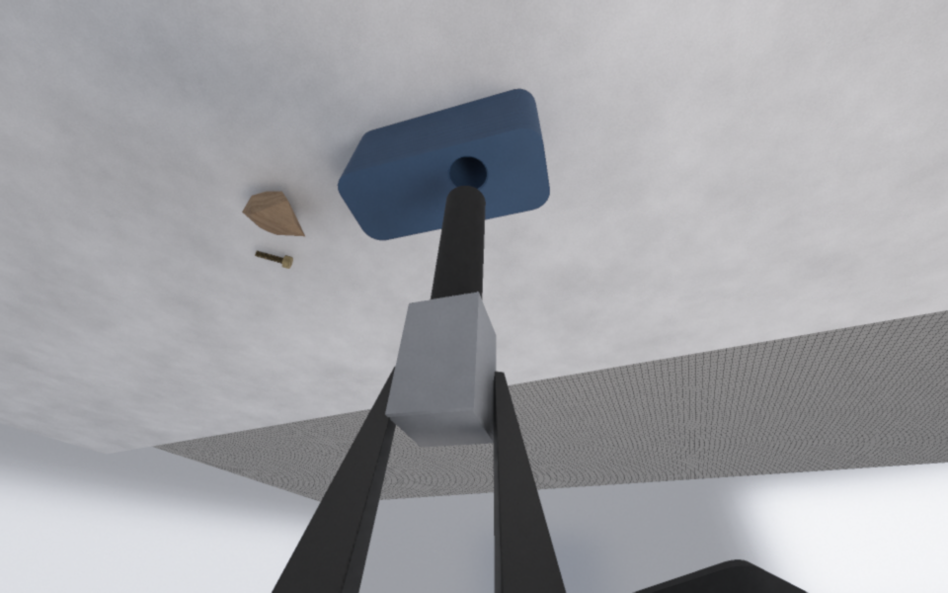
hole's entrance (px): (468, 175)
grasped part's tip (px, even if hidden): (466, 200)
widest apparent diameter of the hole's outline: 38 px
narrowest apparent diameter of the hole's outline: 34 px
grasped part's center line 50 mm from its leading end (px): (457, 288)
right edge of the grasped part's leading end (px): (480, 202)
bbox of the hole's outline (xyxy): [449, 157, 486, 191]
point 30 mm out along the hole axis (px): (464, 214)
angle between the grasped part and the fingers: 12°
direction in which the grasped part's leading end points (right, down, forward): [0.04, -0.75, 0.66]

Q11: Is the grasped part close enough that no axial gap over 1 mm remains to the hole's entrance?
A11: no
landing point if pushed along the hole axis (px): (468, 173)
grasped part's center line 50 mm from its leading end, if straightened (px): (457, 288)

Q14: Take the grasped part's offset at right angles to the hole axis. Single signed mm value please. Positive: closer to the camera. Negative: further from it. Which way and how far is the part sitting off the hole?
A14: 0.9
